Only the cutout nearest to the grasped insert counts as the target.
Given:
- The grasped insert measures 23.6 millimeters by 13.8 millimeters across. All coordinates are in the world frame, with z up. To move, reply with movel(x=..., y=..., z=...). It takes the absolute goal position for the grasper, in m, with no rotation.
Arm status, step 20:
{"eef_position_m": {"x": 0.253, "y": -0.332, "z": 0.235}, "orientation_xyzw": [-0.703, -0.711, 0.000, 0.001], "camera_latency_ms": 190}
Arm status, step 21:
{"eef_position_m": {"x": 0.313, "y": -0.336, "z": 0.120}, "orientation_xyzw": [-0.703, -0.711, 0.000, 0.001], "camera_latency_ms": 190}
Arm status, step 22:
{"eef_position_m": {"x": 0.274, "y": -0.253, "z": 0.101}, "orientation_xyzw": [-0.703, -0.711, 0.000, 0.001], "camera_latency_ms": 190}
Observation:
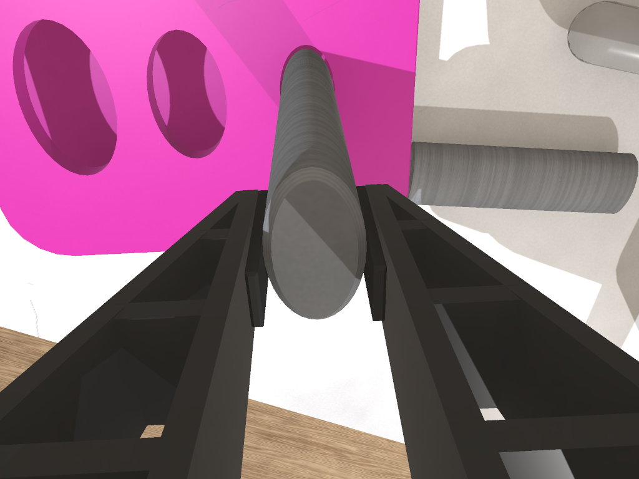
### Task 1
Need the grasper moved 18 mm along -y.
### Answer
movel(x=0.274, y=-0.271, z=0.101)
